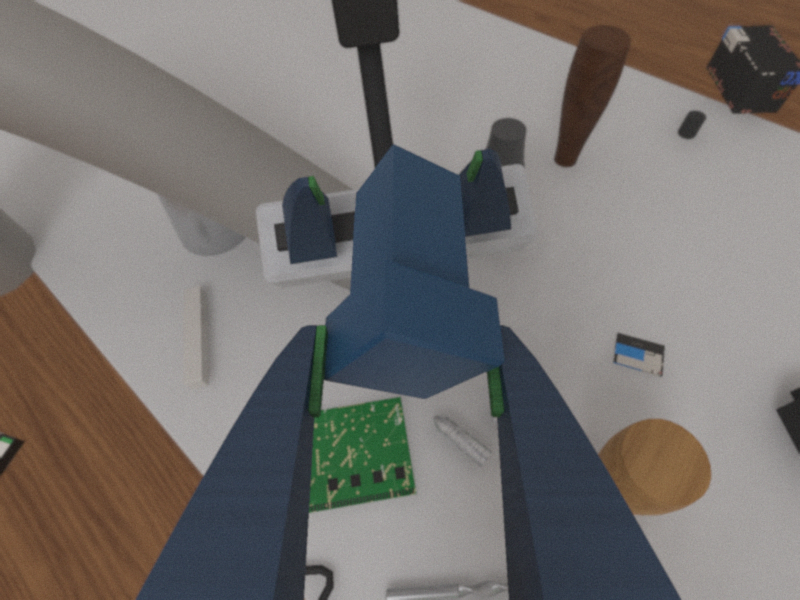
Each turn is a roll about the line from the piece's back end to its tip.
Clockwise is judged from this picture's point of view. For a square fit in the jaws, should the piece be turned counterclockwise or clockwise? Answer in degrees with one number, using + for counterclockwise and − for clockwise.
31.4
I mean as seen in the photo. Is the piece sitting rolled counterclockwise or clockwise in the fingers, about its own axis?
clockwise
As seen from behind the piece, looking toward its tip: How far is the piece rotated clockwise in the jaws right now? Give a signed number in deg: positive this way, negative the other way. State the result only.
31.4
